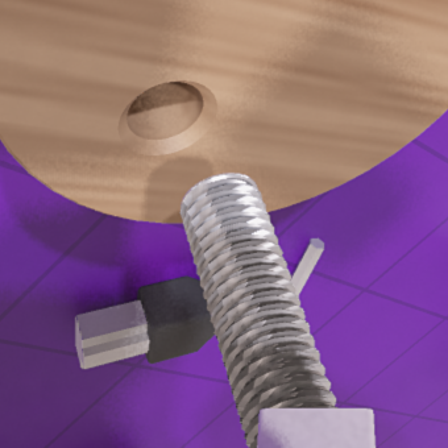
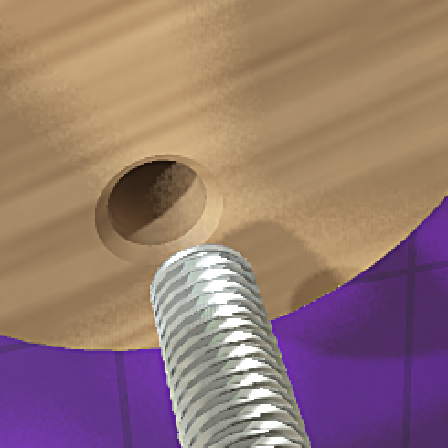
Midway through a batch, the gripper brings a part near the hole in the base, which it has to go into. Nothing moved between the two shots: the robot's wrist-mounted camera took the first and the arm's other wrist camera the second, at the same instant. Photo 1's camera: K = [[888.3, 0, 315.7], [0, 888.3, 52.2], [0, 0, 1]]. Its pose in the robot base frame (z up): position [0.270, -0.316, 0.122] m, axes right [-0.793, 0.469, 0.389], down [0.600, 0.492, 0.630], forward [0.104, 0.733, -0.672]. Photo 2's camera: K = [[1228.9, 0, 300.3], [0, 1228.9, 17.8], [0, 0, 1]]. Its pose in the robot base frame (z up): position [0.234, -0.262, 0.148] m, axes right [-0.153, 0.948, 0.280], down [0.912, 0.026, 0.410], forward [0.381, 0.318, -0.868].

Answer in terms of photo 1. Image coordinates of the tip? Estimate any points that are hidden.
[219, 198]

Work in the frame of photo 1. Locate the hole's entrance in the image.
[168, 119]

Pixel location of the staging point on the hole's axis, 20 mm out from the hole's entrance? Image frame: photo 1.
[216, 235]

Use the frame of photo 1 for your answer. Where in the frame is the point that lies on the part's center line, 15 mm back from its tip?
[253, 302]

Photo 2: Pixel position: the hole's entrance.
[159, 211]

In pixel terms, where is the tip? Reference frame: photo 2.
[201, 283]

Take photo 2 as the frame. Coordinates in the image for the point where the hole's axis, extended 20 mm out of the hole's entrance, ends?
[200, 333]

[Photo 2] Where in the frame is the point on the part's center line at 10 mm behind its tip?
[221, 358]

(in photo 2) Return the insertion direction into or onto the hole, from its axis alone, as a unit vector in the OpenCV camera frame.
[-0.28, -0.41, 0.87]

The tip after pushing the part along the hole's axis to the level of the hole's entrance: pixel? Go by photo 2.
[171, 196]

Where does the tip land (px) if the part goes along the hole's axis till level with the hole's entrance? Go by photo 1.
[183, 114]

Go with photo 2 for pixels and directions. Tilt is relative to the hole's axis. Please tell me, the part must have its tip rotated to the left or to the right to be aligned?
To the left.

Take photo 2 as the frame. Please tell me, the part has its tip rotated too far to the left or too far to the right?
Too far to the right.

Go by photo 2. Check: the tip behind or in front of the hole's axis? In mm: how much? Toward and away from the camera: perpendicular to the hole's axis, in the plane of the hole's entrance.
1.2 mm in front

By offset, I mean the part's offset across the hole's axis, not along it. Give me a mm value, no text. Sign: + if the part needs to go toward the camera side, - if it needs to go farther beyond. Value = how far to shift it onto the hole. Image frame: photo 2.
-1.2

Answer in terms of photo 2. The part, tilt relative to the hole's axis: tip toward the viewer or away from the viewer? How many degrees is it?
3° toward

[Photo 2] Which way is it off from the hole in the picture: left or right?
Right
